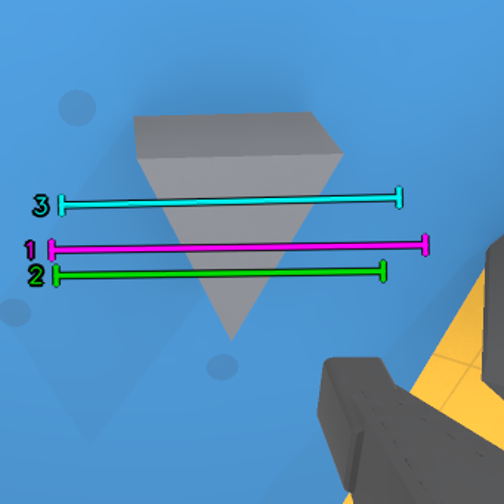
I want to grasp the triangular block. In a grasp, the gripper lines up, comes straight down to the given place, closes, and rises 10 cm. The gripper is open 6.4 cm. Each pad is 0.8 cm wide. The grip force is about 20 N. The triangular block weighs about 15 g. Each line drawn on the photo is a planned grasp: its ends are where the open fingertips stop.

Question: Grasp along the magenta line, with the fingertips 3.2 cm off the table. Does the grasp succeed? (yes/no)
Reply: no
